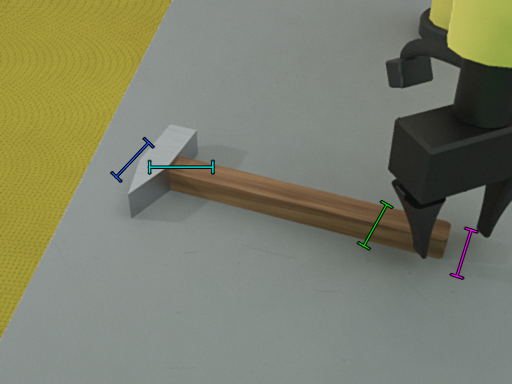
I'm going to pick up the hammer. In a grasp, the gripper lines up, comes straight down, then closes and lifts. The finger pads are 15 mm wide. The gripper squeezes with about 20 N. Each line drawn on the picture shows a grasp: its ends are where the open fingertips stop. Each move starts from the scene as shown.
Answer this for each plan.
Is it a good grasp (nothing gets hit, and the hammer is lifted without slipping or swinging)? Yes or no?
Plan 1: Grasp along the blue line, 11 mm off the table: No
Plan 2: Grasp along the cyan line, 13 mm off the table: No
